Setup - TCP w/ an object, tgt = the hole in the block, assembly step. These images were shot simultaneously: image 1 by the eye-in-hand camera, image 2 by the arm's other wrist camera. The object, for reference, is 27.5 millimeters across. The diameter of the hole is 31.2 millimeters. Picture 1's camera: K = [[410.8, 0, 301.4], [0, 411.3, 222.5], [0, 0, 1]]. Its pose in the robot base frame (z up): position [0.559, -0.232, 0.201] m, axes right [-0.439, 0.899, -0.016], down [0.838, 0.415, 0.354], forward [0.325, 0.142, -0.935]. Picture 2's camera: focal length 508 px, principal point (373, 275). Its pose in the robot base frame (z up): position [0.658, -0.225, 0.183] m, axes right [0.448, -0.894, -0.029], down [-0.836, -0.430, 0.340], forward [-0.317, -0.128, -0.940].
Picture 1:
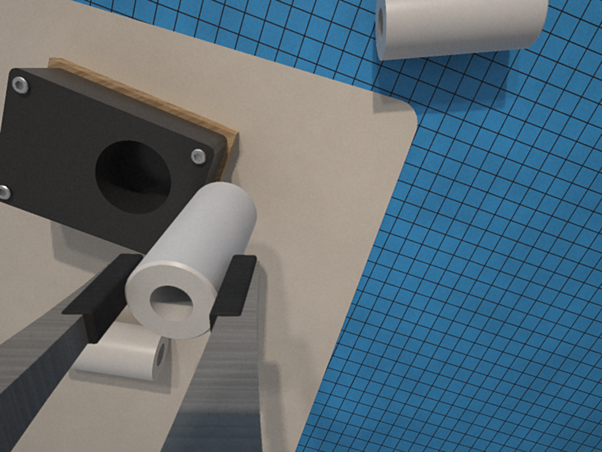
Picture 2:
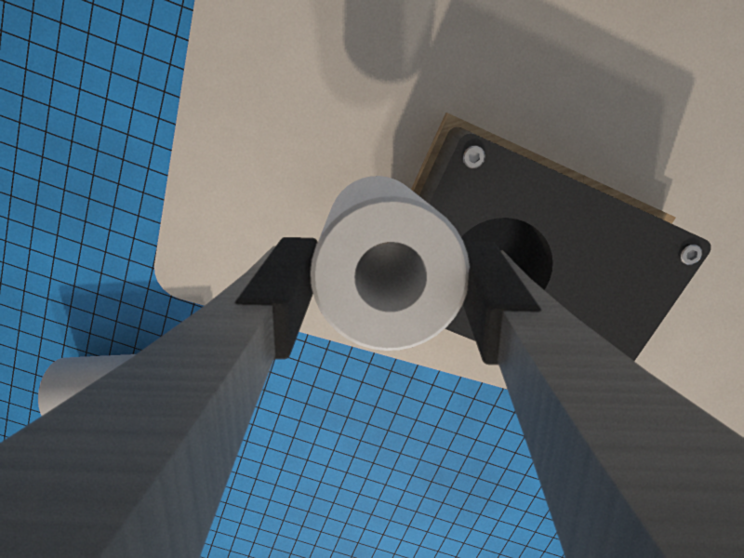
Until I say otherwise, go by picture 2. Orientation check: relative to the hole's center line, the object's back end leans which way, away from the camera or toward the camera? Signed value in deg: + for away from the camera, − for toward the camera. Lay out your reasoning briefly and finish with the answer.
Leading end at (376, 224)
50 mm back along its center line: (387, 263)
If it were straight, that would be at (370, 288)
The difference has a component of 17.5 px toward the camera
At about 4.92 px/mm, that's 17.5 / 4.92 = 3.6 mm
Its back end leans asin(3.6 / 50) = 4° that way, so its leading end points away from the camera
Final answer: -4

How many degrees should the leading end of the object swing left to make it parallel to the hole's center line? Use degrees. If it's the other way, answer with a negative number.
-5

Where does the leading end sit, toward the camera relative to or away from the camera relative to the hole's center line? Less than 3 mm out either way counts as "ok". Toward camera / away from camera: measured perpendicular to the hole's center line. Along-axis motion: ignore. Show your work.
Picture 2: leading end at (376, 224), hole at (500, 268)
Picture 1: leading end at (224, 213), hole at (133, 178)
Let g be the gap along the axis, d the offset away from picture 2's camera, and s the offset to the right in picture 2
s ≈ -30.1 mm
In picture 2 it looks -28.7 mm out along the axis: 0.38 g + 0.89 d + 0.23 s = -28.7
In picture 1 it looks -20.7 mm out along the axis: 0.46 g - 0.16 d + 0.88 s = -20.7
Solving: g = 3.5 mm, d = -26.0 mm
Final answer: toward
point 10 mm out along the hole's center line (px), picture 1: (122, 184)
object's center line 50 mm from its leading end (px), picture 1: (183, 282)
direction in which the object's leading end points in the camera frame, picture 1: [0.08, -0.44, 0.89]
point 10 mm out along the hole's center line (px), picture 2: (507, 280)
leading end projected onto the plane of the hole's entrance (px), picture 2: (377, 221)
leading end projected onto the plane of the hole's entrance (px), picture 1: (225, 210)

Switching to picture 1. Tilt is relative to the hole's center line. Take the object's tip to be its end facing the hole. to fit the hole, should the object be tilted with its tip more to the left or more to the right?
left

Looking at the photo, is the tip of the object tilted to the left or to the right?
To the right.

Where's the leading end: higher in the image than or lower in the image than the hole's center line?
lower

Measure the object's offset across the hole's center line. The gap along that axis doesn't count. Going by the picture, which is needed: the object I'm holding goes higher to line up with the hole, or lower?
higher
